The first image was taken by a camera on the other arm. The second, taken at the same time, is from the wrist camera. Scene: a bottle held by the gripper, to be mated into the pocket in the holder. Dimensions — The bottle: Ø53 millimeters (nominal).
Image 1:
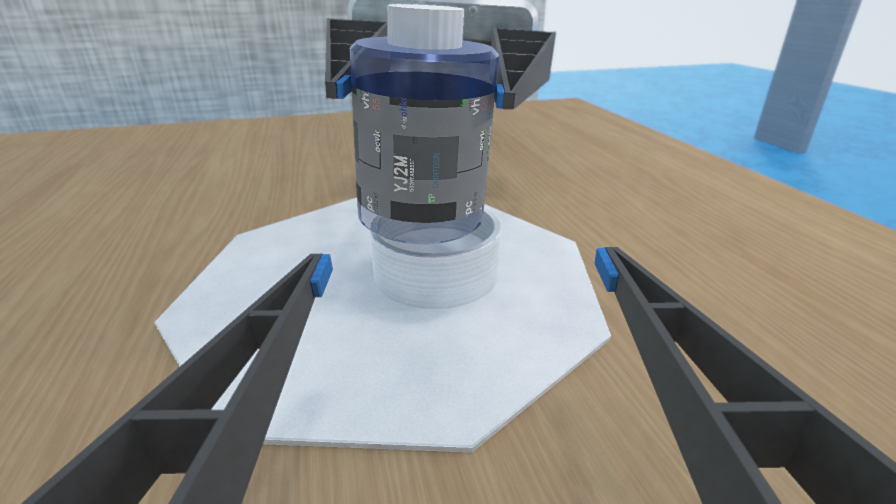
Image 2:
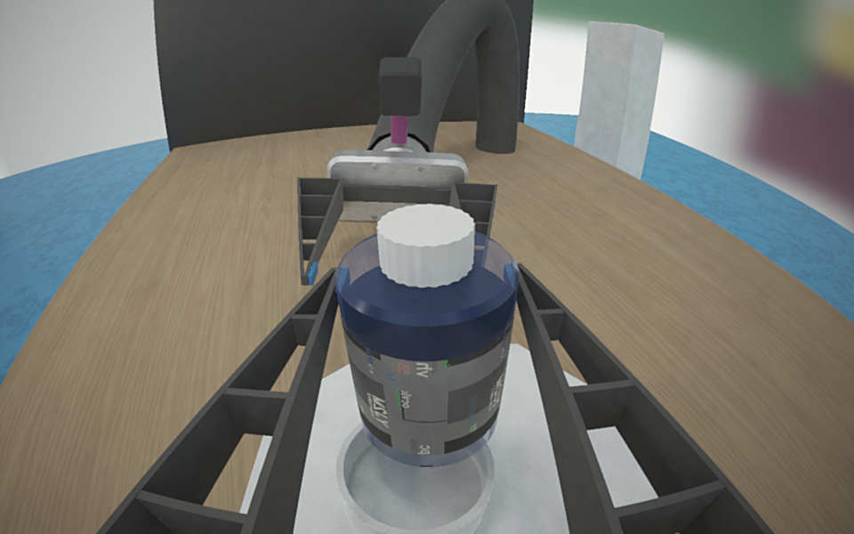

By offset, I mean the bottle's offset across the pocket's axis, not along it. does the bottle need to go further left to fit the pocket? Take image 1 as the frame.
no
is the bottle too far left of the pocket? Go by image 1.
yes
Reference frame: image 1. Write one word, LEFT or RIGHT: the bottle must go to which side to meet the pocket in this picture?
RIGHT
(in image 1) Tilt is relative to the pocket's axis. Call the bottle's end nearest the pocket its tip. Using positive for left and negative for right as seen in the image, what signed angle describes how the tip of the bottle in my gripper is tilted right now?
3°
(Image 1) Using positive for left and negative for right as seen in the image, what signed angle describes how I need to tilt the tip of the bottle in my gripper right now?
-3°
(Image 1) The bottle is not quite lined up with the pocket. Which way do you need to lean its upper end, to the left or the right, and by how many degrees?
To the left, 3°
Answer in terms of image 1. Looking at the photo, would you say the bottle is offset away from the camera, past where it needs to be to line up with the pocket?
No
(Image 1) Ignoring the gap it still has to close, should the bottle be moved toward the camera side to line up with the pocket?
No
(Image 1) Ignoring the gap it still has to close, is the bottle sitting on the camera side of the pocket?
Yes
